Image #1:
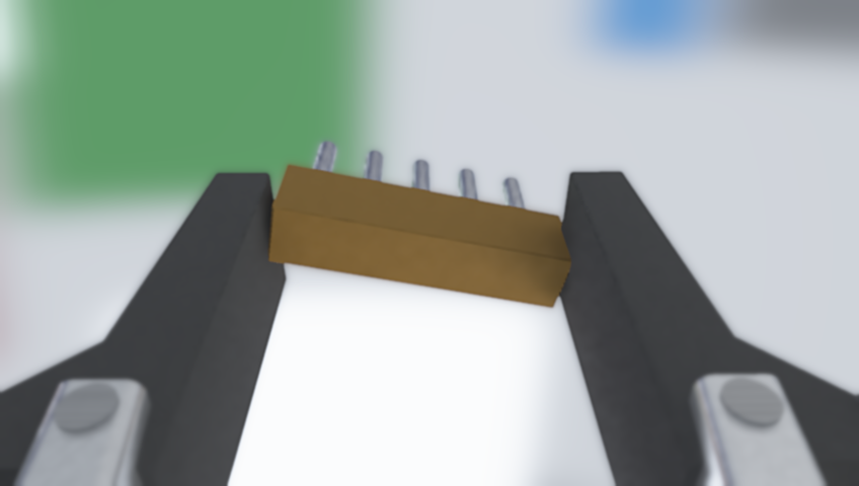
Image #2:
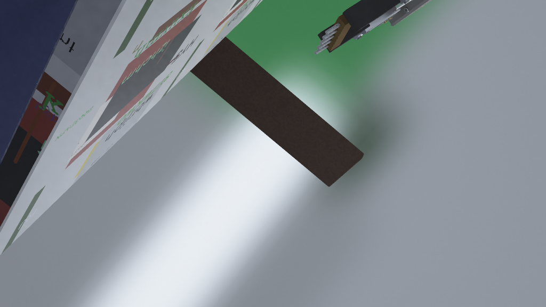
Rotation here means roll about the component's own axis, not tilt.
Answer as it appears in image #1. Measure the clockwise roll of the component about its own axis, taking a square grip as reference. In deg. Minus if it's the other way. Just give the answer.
13
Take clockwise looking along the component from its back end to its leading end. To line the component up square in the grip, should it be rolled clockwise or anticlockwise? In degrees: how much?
13° anticlockwise
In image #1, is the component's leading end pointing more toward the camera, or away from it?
away
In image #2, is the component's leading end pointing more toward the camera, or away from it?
toward
